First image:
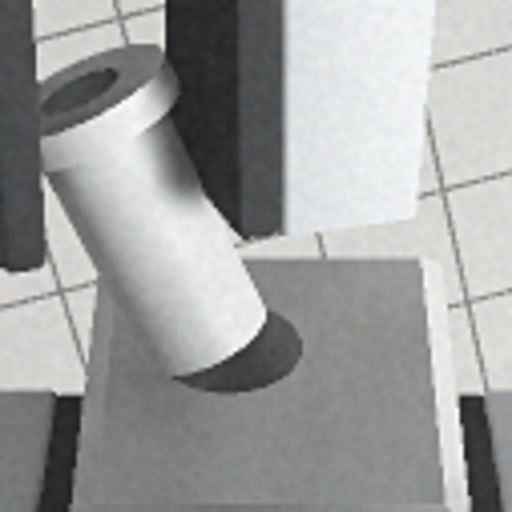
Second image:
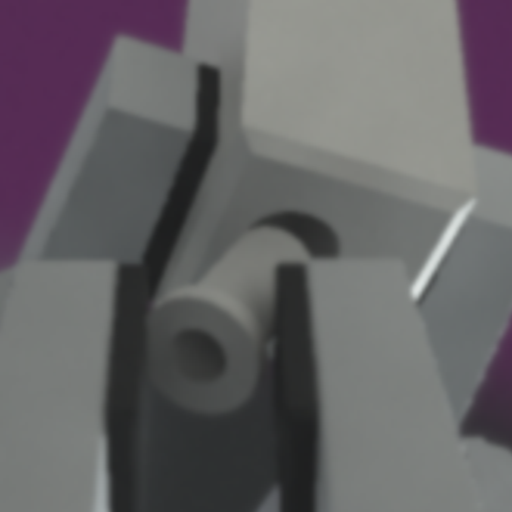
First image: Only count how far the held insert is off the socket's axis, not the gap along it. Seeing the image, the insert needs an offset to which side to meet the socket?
The right
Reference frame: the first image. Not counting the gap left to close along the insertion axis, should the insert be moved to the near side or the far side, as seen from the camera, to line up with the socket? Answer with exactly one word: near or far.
far
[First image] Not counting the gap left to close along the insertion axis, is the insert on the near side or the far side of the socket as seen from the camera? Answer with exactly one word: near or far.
near
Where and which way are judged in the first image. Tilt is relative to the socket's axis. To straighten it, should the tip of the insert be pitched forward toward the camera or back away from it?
The tip should be pitched back away from the camera.
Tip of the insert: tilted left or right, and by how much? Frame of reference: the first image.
Right by 23°
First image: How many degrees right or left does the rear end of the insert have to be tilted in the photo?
23° right.
